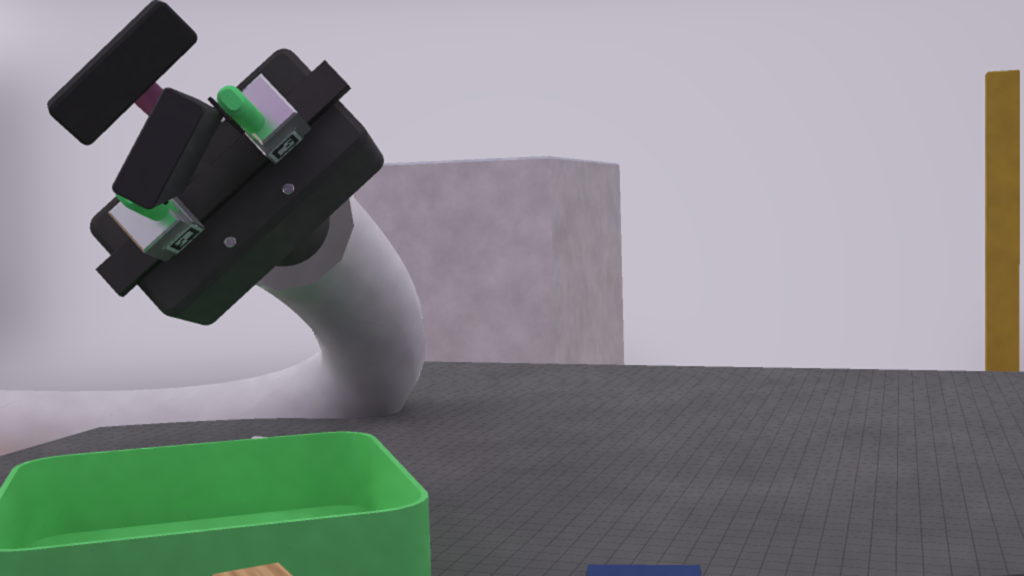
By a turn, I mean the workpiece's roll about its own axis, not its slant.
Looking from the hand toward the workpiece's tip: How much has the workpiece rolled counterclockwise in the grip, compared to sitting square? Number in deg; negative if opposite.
-19
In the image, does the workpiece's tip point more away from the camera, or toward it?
toward
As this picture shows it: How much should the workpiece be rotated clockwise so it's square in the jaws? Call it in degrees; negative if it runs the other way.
19
